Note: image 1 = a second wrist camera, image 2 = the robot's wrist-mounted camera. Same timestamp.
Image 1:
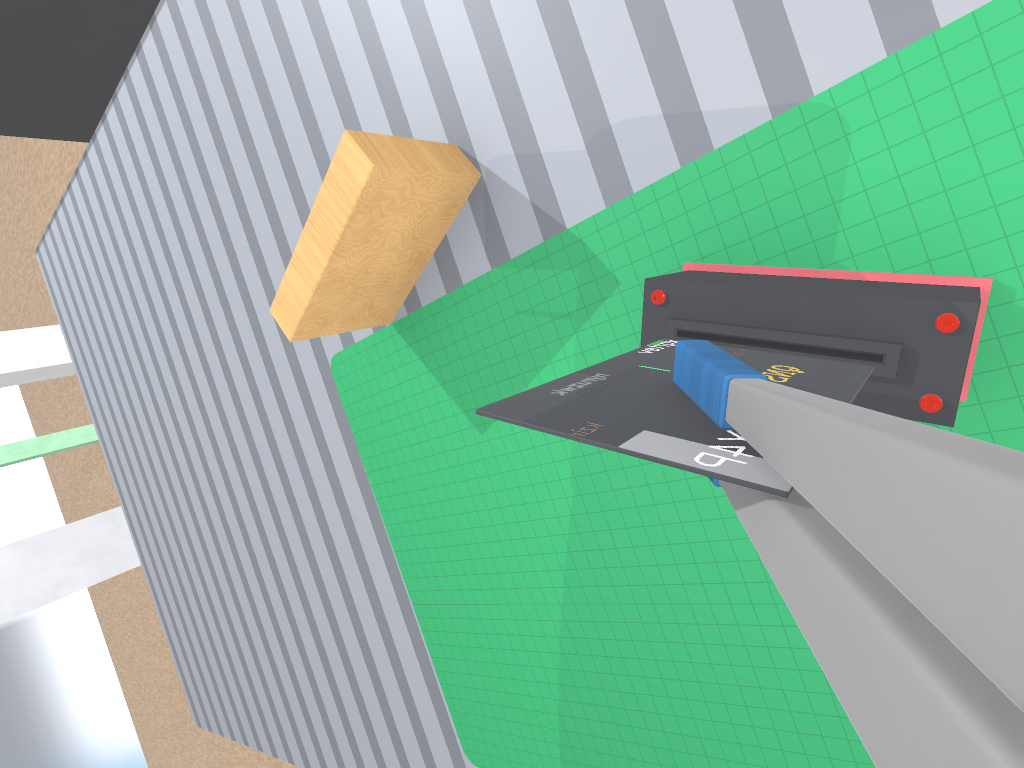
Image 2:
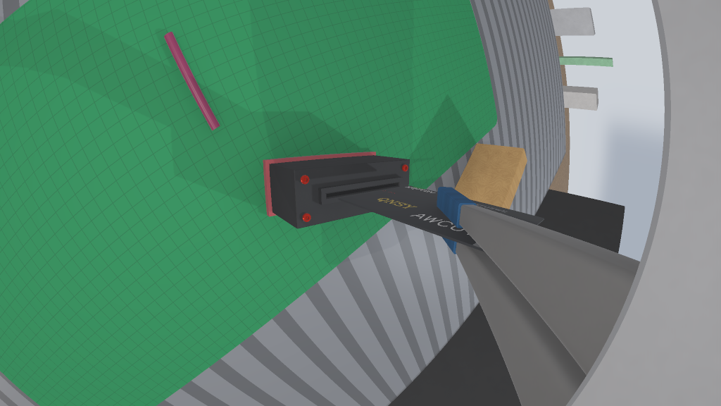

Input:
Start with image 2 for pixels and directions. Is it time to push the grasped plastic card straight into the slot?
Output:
Yes. It's lined up and straight, so guide it straight in.
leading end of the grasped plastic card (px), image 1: [758, 352]
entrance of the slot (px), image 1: [769, 345]
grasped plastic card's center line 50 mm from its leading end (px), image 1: [689, 394]
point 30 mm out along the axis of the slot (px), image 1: [735, 366]
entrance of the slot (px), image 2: [366, 189]
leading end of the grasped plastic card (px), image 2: [377, 191]
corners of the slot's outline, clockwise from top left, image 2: [327, 194], [398, 182], [398, 185], [327, 197]
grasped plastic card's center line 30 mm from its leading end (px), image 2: [418, 202]
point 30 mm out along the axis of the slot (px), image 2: [403, 199]
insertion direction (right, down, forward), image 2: [-0.62, -0.20, 0.76]
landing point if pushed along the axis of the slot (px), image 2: [366, 189]
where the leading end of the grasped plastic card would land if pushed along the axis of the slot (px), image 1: [768, 346]
